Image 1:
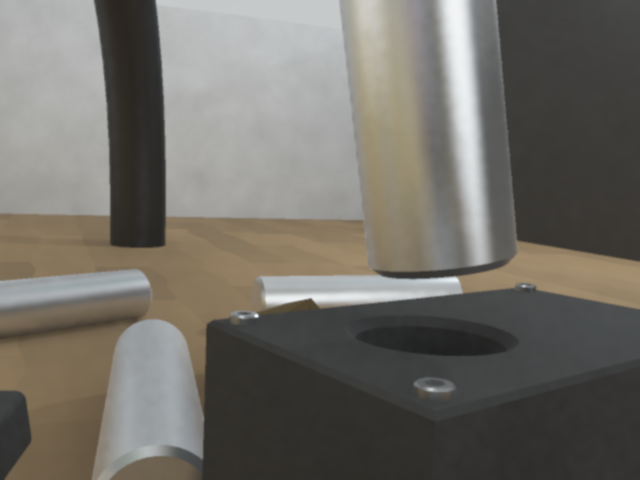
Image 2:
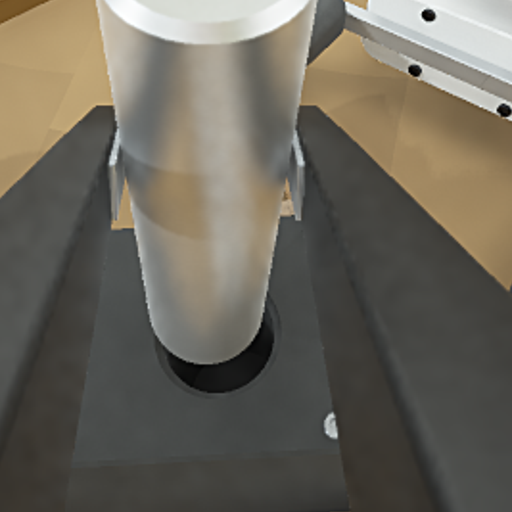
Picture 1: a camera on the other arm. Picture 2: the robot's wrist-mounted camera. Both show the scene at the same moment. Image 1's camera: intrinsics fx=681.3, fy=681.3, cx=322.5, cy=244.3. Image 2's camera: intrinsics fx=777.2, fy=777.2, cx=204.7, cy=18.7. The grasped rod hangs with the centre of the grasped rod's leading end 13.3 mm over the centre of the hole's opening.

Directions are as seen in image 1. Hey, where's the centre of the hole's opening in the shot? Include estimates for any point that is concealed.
(430, 333)
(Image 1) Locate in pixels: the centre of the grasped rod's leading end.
(442, 266)
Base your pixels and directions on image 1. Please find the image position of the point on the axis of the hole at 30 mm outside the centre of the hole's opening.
(439, 180)
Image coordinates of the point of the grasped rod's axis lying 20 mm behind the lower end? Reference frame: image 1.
(432, 163)
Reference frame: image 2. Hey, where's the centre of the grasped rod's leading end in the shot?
(206, 306)
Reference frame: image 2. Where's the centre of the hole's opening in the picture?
(217, 331)
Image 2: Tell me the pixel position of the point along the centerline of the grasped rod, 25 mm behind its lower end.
(206, 268)
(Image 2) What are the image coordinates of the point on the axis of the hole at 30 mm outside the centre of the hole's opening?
(201, 279)
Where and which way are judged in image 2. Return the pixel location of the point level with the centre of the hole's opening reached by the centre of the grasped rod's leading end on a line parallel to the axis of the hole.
(212, 327)
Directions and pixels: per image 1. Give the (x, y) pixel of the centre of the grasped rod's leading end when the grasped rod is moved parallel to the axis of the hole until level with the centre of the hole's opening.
(438, 333)
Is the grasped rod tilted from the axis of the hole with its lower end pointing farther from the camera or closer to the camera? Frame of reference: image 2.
farther
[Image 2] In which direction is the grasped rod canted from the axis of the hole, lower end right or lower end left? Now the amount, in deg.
6 degrees left
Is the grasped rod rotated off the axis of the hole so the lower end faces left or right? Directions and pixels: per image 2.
left
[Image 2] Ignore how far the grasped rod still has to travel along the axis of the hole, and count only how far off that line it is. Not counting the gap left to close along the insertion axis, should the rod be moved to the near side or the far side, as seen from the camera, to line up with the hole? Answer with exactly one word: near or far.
near
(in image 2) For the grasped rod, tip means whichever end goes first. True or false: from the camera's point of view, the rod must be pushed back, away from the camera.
False
